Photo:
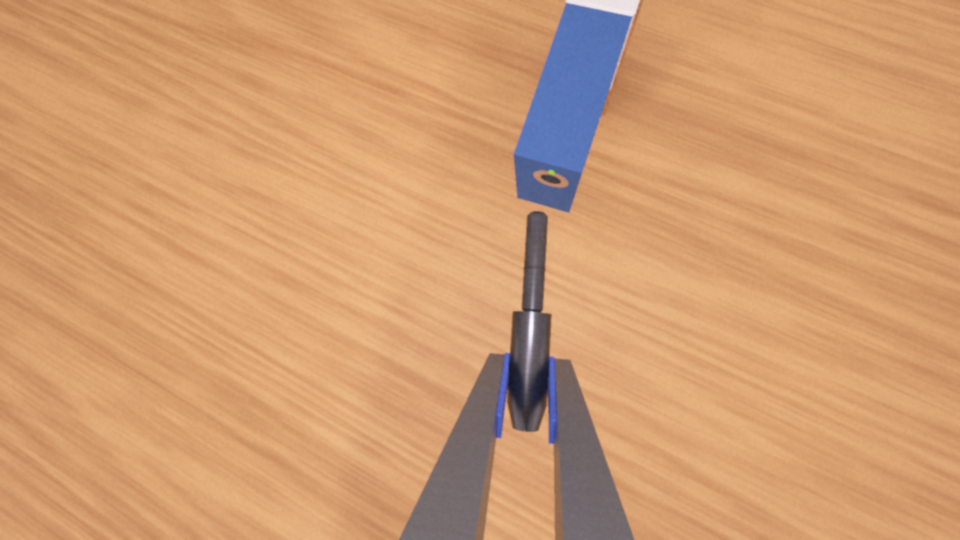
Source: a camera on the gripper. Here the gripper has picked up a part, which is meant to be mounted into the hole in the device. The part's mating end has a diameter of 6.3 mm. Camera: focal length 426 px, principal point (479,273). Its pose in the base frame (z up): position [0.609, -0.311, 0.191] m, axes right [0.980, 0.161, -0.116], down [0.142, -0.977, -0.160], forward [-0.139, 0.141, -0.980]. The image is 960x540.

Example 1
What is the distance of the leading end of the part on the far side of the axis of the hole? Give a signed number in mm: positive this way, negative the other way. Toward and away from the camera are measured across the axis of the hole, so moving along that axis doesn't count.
-10

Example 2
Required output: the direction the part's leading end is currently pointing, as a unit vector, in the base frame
[-0.09, 1.00, 0.01]

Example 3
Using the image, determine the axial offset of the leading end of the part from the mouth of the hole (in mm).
15 mm

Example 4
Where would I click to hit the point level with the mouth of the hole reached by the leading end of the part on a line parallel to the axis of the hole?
(553,167)

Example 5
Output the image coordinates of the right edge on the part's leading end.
(545,213)

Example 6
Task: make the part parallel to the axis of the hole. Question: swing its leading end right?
yes

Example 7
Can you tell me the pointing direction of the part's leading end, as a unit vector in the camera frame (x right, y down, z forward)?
[0.07, -0.99, 0.14]

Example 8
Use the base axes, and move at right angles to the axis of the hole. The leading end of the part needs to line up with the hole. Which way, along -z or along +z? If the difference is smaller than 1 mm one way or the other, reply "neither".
-z

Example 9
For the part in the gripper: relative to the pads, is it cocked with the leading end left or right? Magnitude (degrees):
0°

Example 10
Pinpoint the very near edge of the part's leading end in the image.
(538,211)

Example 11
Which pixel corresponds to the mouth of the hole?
(550,179)

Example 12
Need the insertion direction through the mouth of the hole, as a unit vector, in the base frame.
[0.17, 0.99, 0.00]
